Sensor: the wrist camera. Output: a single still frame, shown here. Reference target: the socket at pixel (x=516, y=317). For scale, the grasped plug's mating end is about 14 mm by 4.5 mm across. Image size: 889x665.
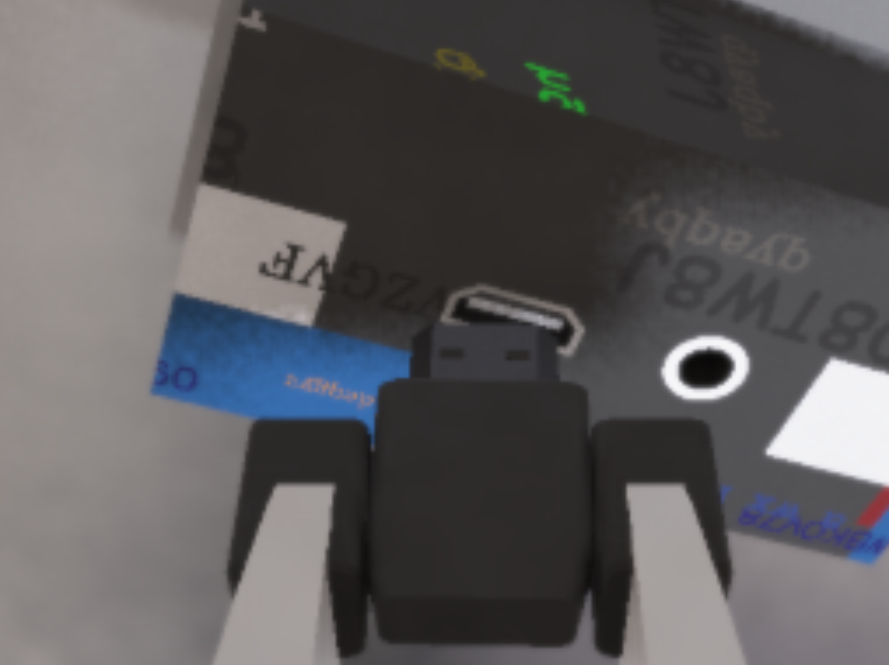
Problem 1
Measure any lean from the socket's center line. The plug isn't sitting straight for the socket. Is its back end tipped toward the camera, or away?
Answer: Away
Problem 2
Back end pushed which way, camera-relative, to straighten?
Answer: Toward the camera.
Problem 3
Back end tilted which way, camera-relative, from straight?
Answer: Away from the camera.
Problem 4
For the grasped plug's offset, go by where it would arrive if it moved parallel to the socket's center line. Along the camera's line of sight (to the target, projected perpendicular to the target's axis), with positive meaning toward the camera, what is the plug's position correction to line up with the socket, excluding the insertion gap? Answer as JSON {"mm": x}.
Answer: {"mm": -14.3}
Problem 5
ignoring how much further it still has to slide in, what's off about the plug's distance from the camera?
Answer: it's too close
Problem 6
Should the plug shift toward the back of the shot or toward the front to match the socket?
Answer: Toward the back
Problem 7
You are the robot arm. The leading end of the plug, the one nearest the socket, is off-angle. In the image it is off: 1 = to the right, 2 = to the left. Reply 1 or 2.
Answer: 1
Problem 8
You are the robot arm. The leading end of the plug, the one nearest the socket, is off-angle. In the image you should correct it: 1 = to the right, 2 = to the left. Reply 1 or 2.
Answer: 2
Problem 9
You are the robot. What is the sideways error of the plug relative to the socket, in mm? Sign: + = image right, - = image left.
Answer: -3.2 mm
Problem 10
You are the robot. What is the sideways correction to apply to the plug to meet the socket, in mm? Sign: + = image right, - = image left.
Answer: +3.2 mm
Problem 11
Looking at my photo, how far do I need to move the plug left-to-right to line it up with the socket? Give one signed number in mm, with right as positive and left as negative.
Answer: +3.2 mm
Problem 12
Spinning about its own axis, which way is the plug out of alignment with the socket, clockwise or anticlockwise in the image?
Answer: It's out anticlockwise.
